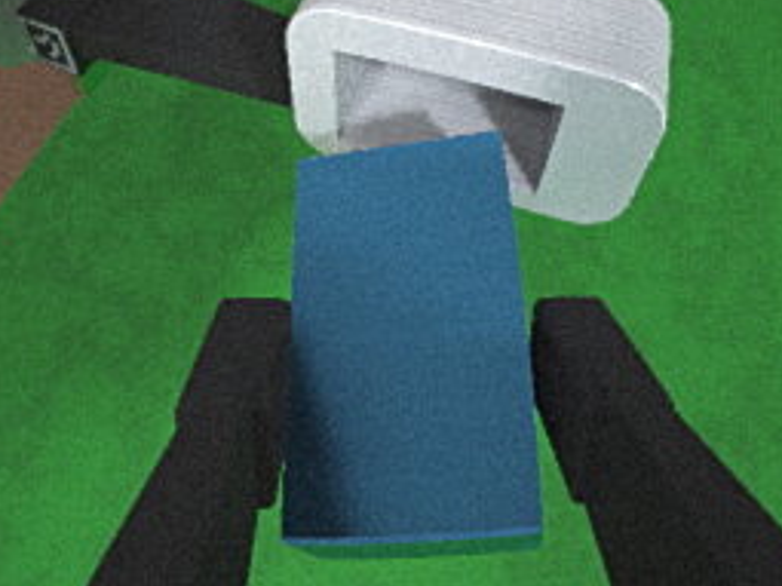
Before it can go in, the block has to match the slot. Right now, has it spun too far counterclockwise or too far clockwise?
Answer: counterclockwise
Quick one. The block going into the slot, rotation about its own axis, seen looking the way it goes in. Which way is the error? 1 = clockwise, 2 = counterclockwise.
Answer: 2
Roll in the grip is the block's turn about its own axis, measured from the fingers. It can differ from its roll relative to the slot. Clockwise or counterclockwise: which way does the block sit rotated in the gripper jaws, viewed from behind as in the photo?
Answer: Counterclockwise
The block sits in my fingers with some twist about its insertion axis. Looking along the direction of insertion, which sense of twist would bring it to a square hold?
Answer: Clockwise
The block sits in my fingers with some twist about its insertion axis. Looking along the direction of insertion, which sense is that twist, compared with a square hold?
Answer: Counterclockwise
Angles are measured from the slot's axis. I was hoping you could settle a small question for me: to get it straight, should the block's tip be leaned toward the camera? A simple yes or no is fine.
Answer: Yes
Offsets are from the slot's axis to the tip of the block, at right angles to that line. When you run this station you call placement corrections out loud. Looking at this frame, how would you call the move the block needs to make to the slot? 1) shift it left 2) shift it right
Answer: 2
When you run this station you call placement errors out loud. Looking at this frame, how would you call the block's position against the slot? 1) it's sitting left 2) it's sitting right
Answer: 1
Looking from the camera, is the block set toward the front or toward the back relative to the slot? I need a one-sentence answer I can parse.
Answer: It is set toward the back.
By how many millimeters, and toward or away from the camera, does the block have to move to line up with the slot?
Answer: 3 mm toward the camera.
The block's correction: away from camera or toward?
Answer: Toward the camera.
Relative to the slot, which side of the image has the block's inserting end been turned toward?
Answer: Left
